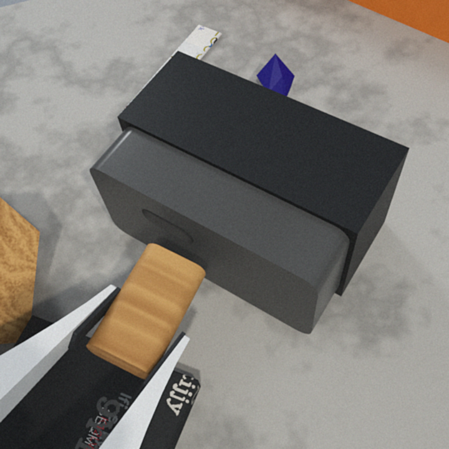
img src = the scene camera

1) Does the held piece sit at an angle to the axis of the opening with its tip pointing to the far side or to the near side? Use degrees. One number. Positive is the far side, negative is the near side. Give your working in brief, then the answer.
If it were straight, the held piece would be seen about 73° from end-on
It's seen about 63° from end-on
Its back end leans 73 - 63 = 10° to the near side, so its tip points to the far side
So: +10

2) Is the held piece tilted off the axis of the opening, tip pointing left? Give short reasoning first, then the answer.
Tip at (176, 260)
30 mm back along its center line: (136, 331)
If it were straight, that would be at (125, 328)
The difference has a component of 9.7 px right
At about 2.97 px/mm, that's 9.7 / 2.97 = 3.3 mm
Its back end leans asin(3.3 / 30) = 6° that way, so its tip points left
So: Yes

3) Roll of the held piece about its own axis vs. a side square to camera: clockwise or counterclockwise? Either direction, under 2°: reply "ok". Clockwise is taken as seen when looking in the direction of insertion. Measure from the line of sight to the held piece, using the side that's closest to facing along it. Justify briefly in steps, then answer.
Across its tip, its midline runs from (147, 246) to (205, 275)
Square to the camera, that would run from (147, 244) to (204, 276)
So it's rolled about 6° counterclockwise
So: Counterclockwise

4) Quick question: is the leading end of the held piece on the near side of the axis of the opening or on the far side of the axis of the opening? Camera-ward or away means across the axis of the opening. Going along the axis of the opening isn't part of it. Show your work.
Tip at (176, 260), opening at (167, 226)
Gap along the axis ≈ 11.1 mm
Pushed straight in, it lands at (193, 237)
Its miss has a component of 6.6 px to the near side
Scale that way ≈ 0.91 px/mm
Offset = 6.6 / 0.91 = 7.3 mm
So: Near side

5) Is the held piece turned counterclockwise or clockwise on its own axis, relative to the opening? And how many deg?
14° clockwise

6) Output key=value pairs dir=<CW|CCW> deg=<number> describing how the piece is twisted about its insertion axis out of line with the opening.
dir=CW deg=14

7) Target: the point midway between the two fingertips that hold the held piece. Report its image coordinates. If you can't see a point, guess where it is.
(148, 317)

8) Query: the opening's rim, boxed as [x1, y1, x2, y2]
[141, 209, 193, 243]

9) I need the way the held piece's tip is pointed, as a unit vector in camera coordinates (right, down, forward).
[0.40, -0.75, 0.53]
